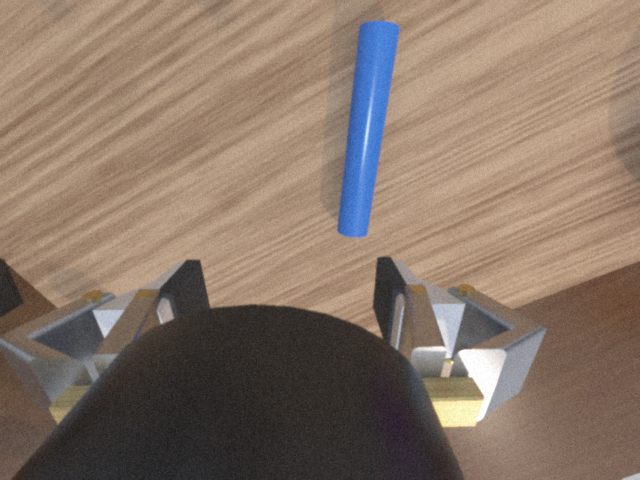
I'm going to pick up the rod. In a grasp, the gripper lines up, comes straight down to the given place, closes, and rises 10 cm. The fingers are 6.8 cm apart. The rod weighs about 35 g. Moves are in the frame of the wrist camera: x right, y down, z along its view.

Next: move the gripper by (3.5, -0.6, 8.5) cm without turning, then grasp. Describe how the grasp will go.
The fingers miss it, and close on air.
